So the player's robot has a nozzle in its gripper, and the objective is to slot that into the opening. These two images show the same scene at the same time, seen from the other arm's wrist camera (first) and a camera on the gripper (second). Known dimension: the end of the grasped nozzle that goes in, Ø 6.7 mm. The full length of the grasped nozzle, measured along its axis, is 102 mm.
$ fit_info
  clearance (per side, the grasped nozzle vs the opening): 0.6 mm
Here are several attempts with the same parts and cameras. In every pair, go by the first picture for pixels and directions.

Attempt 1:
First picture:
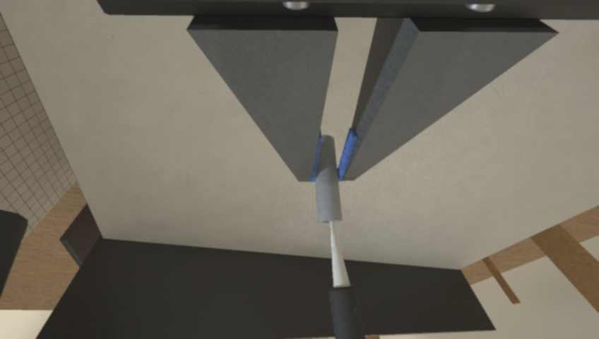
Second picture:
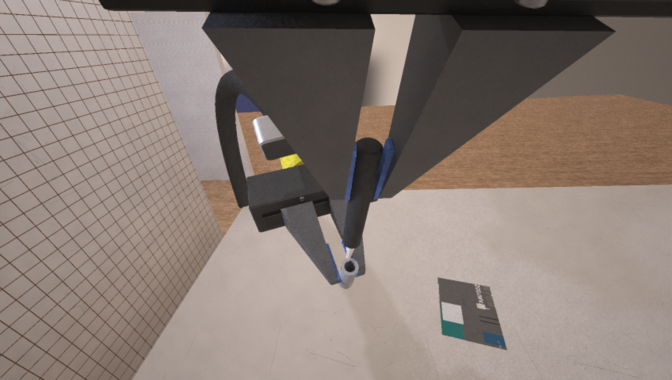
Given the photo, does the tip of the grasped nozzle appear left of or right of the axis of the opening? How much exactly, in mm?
right, 0.7 mm

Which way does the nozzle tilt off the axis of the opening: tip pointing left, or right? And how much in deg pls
left, 4°

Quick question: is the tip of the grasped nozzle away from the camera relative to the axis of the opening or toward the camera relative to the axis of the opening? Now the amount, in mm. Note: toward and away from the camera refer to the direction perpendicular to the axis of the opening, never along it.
toward, 4.1 mm
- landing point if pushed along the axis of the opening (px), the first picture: (331, 220)
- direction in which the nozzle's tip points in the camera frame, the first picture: [-0.09, -0.88, 0.47]

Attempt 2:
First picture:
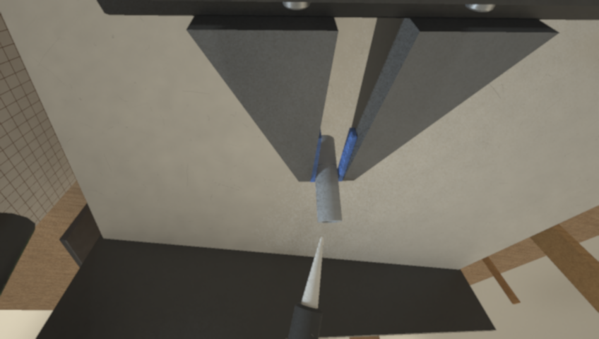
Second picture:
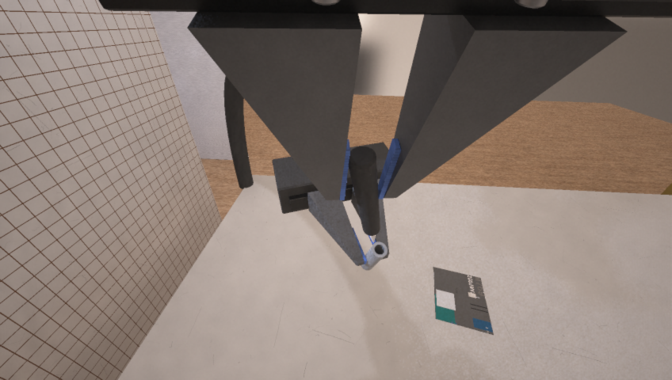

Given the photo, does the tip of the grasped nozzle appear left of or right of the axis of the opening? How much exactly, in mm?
left, 4.1 mm

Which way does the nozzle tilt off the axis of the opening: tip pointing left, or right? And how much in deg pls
right, 14°

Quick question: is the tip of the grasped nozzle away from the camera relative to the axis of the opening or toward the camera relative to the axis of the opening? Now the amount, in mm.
toward, 6.0 mm
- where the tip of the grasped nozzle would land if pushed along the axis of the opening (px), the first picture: (321, 220)
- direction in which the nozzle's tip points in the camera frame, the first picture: [0.23, -0.88, 0.42]

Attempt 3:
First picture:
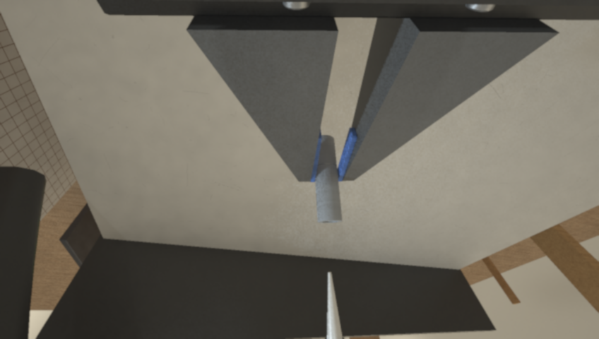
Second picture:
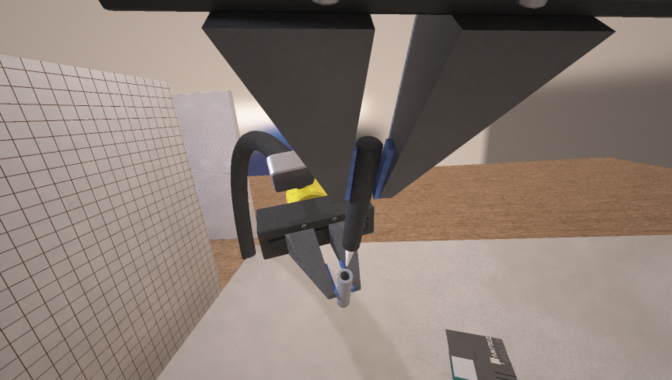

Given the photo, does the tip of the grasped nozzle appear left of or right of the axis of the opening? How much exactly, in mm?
left, 2.0 mm

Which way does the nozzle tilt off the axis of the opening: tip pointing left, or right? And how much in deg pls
0°

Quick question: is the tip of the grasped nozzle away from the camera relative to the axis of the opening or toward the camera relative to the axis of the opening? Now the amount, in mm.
away, 4.3 mm
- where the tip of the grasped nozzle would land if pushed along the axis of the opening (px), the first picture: (326, 223)
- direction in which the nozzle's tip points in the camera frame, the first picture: [-0.05, -0.96, 0.28]

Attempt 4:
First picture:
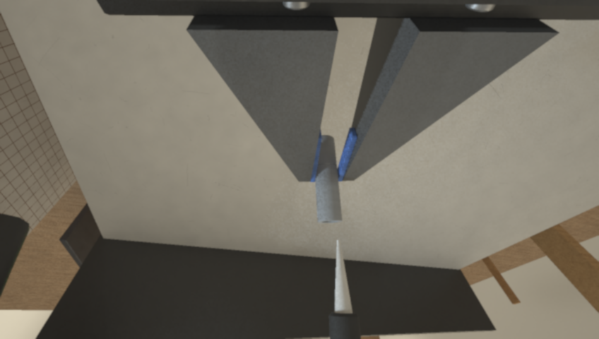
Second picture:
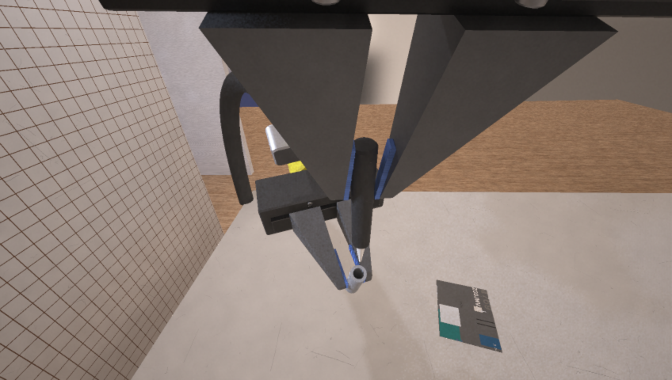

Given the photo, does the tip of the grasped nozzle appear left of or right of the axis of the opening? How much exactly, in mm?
right, 3.2 mm

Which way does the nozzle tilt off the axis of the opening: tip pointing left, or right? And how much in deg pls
right, 1°

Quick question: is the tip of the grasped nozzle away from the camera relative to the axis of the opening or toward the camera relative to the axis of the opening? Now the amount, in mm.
toward, 5.4 mm
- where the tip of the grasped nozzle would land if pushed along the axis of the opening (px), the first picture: (336, 220)
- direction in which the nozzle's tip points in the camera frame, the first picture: [0.02, -0.85, 0.52]

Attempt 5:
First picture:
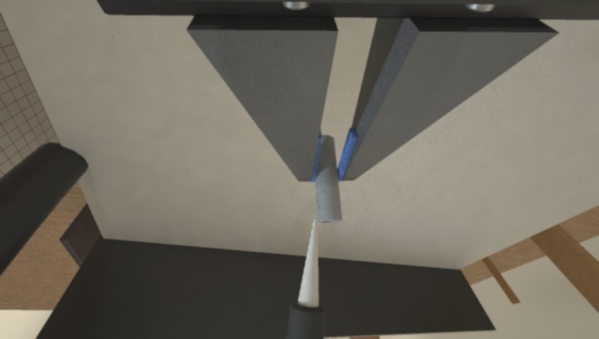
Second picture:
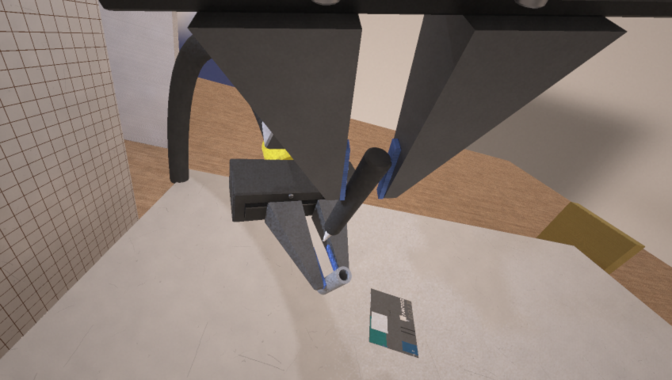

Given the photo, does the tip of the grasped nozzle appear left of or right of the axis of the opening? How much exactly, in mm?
left, 5.9 mm

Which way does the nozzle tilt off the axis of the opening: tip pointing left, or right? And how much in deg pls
right, 8°

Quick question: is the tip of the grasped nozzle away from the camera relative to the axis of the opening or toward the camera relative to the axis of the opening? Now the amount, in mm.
toward, 27.2 mm
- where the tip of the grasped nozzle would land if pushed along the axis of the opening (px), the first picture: (315, 213)
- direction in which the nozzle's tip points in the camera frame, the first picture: [0.11, -0.93, 0.34]
